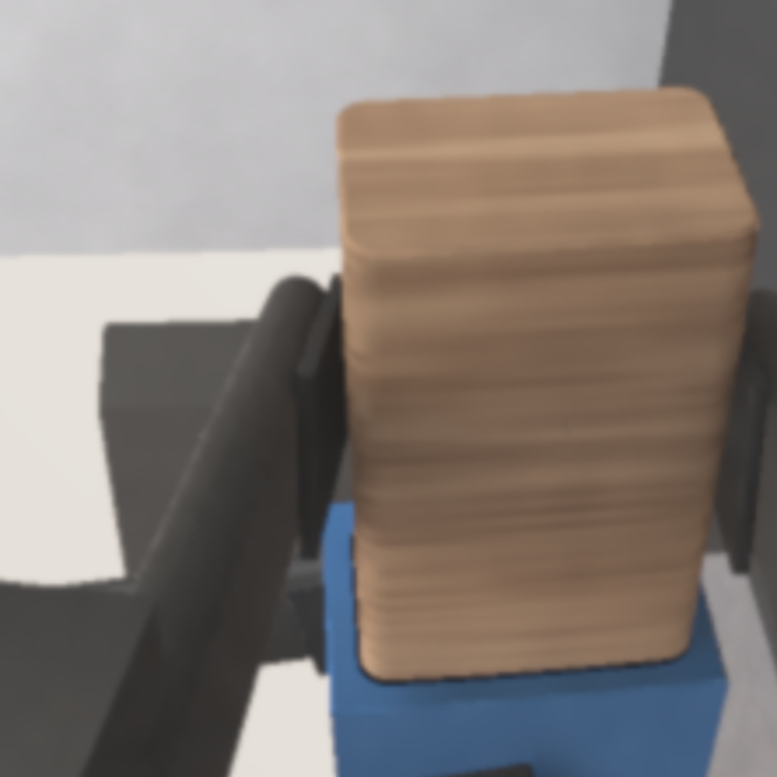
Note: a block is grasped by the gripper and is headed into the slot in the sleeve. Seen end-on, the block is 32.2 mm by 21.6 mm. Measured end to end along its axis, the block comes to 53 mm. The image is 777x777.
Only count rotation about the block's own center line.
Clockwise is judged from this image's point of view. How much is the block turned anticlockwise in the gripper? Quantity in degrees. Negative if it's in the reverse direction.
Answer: 8

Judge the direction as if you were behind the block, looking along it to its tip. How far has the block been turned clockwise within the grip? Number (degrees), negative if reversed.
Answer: -8

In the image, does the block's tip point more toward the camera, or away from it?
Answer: away
